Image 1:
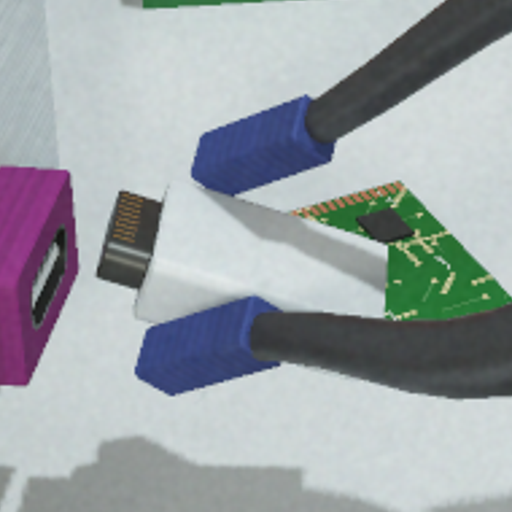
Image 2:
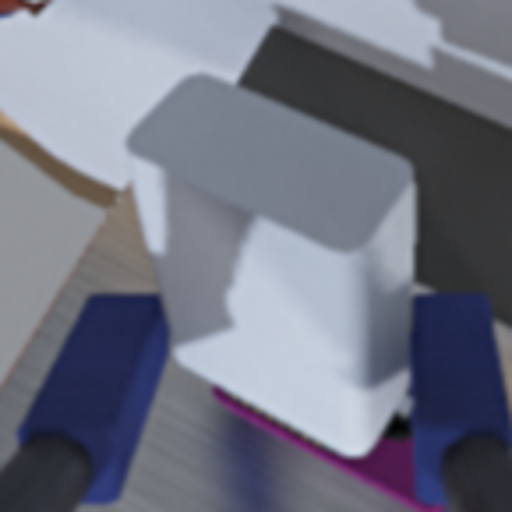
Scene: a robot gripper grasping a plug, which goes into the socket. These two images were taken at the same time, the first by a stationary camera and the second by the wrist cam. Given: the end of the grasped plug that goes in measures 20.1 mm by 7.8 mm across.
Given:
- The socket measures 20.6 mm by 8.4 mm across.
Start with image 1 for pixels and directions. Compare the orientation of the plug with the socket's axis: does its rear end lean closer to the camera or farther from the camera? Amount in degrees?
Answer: 16° farther

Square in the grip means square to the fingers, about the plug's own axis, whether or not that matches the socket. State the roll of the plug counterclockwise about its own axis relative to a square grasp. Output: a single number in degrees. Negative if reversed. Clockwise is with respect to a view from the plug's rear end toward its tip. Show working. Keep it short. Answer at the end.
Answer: Across its tip, its midline runs from x=101, y=251 to x=114, y=213
Square in the fingers, that would run from x=103, y=242 to x=112, y=222
So it's rolled about 30° clockwise
Answer: -30

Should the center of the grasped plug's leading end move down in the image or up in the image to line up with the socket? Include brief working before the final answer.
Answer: Tip at x=107, y=232, socket at x=49, y=276
Gap along the axis ≈ 9.0 mm
Pushed straight in, it lands at x=53, y=228
Its miss has a component of 47.6 px up in the image
Scale that way ≈ 6.14 px/mm
Offset = 47.6 / 6.14 = 7.8 mm
Answer: Down

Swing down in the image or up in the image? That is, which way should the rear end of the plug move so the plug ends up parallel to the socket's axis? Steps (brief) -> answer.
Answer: Tip at x=107, y=232
30 mm back along its center line: x=283, y=285
If it were straight, that would be at x=290, y=245
The difference has a component of 40.3 px down in the image
At about 6.09 px/mm, that's 40.3 / 6.09 = 6.6 mm
Its rear end leans asin(6.6 / 30) = 13° that way, so its tip points up in the image
Answer: Up

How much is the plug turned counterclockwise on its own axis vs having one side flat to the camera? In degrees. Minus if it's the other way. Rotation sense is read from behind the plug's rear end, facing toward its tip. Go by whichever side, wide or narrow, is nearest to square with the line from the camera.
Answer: 34
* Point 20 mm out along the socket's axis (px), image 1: x=171, y=285
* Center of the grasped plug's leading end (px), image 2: x=294, y=398
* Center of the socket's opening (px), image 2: x=355, y=379
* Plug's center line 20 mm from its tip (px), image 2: x=284, y=308
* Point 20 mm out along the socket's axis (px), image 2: x=340, y=350
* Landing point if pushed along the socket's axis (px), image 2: x=303, y=408

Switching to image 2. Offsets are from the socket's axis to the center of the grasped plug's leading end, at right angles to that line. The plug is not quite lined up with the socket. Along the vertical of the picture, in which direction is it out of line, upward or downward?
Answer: Downward

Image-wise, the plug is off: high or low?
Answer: Low

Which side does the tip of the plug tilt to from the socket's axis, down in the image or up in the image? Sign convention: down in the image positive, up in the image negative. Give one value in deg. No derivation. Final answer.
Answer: 20

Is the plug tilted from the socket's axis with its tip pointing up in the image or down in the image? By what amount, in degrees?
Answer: 20° down
